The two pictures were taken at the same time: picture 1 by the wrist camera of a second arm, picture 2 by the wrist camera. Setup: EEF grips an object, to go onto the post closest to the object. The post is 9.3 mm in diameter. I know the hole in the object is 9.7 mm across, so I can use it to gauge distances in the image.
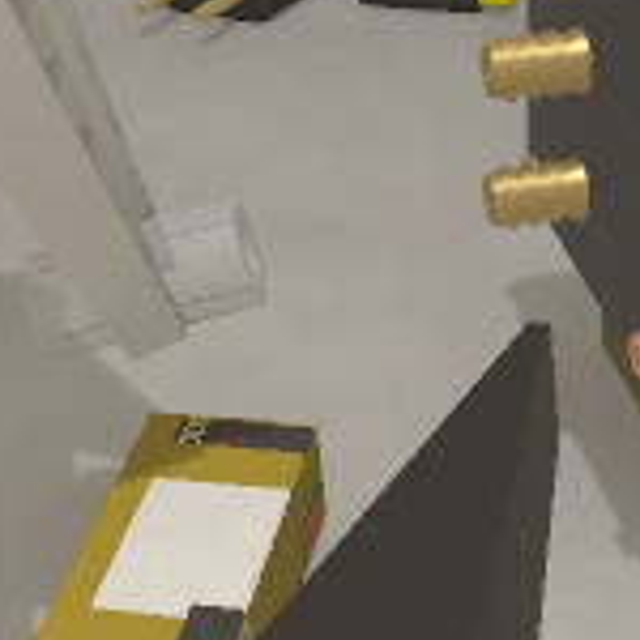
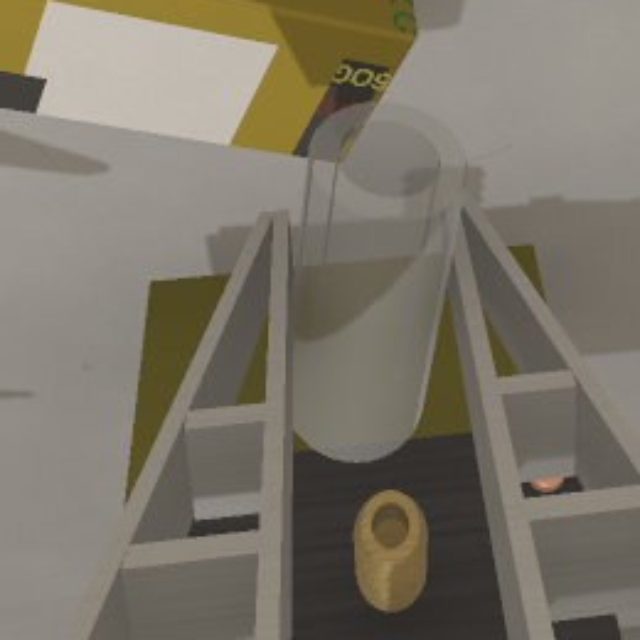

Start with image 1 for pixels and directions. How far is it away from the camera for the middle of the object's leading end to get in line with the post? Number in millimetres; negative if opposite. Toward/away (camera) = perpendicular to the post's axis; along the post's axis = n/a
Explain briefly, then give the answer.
Image 1: leading end at (250, 251), post at (489, 200)
Image 2: leading end at (352, 389), post at (390, 525)
Let g be the gap along the axis, d the offset away from image 1's camera, and s the offset downward in image 1
s ≈ 2.3 mm
In image 1 it looks 33.2 mm out along the axis: 0.98 g + 0.22 d = 33.2
In image 2 it looks -3.7 mm across the axis (right is positive): 0.83 d - 0.55 s = -3.7
Solving: g = 34.5 mm, d = -2.9 mm
So: 2.9
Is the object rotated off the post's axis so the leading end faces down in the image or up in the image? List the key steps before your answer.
Leading end at (250, 251)
30 mm back along its center line: (47, 305)
If it were straight, that would be at (32, 284)
The difference has a component of 23.9 px down in the image
At about 7.33 px/mm, that's 23.9 / 7.33 = 3.3 mm
Its rear end leans asin(3.3 / 30) = 6° that way, so its leading end points up in the image
So: up
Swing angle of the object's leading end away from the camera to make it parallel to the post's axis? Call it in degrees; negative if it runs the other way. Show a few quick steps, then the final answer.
If it were straight, the object would be seen about 87° from end-on
It's seen about 100° from end-on
Its rear end leans 100 - 87 = 13° farther from the camera, so its leading end points closer to the camera
So: 13
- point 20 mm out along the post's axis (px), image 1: (350, 219)
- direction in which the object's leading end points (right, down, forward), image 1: [0.97, -0.25, 0.02]
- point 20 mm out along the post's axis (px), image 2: (389, 453)
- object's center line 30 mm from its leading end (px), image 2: (387, 163)
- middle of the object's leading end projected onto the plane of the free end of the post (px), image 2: (360, 523)
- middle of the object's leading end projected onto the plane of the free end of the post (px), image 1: (495, 215)
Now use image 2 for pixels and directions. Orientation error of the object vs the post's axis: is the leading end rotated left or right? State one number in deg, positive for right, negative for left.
-8
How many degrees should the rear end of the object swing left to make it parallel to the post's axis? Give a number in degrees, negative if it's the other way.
8
